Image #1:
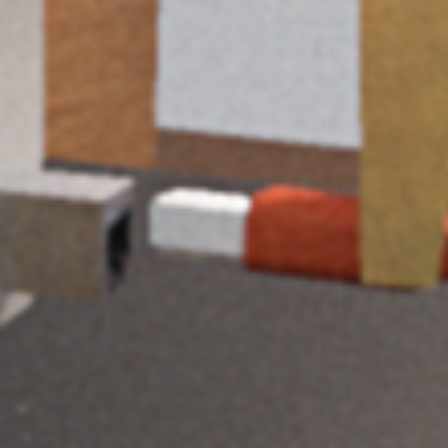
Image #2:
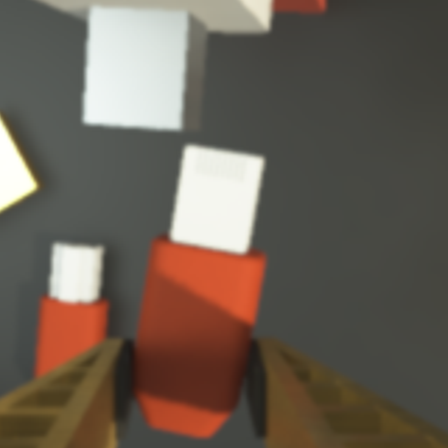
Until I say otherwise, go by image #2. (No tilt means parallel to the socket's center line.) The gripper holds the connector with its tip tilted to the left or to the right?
The tip is tilted to the right.
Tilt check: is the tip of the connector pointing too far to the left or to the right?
right
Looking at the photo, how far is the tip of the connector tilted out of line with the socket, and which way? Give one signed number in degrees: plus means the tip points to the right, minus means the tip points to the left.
5°
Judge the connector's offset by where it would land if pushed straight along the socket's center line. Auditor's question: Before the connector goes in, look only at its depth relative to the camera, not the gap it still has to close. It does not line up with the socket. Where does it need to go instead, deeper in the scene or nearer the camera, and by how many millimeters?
Deeper in the scene, 3.9 mm
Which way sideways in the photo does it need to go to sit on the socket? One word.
left
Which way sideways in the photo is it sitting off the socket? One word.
right
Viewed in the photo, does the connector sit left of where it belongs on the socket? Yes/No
No
